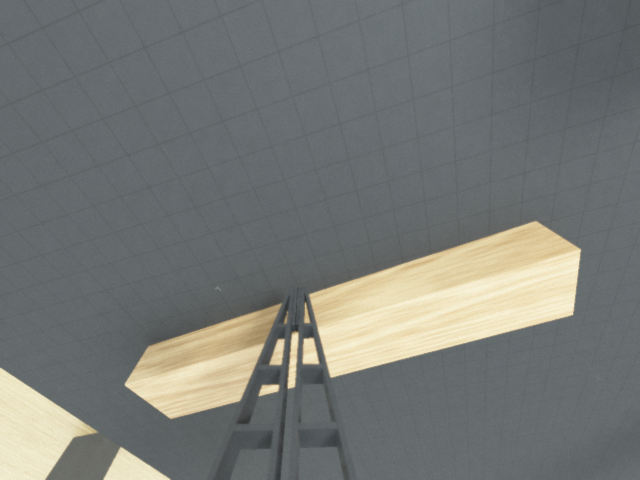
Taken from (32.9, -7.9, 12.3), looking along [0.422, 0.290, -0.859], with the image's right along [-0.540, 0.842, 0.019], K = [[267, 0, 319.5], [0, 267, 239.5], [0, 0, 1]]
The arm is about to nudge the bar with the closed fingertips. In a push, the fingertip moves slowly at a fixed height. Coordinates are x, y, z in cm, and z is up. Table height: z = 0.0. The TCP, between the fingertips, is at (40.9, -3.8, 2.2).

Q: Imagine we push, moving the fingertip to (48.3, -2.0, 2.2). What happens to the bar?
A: It slides, and turns counterclockwise by about 15° (seen from above).

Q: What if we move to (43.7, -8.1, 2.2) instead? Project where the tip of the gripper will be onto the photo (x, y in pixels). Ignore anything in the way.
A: (194, 293)

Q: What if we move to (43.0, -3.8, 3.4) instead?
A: (275, 334)

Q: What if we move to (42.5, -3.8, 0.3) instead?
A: (286, 286)

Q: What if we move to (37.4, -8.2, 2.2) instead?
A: (247, 188)
